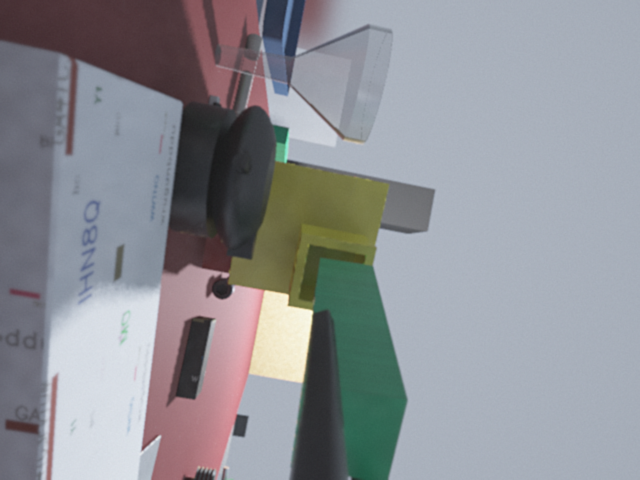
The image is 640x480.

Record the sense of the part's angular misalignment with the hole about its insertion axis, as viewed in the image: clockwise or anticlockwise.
anticlockwise

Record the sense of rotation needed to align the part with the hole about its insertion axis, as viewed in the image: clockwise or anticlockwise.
clockwise

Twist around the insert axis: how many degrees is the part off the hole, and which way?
3°, counterclockwise

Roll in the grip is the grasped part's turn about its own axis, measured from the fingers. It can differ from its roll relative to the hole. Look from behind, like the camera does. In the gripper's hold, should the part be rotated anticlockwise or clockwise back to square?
It should be rotated anticlockwise by 25 degrees.

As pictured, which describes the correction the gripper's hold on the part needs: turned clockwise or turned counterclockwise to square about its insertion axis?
It needs to be turned counterclockwise.

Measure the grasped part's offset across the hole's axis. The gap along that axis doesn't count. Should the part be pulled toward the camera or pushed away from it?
pulled

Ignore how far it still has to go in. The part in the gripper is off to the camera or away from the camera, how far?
Away from the camera, 2.6 mm.

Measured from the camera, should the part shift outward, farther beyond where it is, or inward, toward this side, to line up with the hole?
Inward

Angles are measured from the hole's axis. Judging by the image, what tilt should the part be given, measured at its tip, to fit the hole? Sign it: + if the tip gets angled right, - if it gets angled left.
-7°

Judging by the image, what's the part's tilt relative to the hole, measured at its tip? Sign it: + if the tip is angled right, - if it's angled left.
7°

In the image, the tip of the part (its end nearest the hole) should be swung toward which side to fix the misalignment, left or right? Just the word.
left

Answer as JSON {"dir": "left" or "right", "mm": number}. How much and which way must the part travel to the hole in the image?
{"dir": "left", "mm": 3.4}

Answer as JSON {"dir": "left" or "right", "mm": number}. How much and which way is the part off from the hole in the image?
{"dir": "right", "mm": 3.4}

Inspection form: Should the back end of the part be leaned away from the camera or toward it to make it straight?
The back end should be leaned 4° toward the camera.
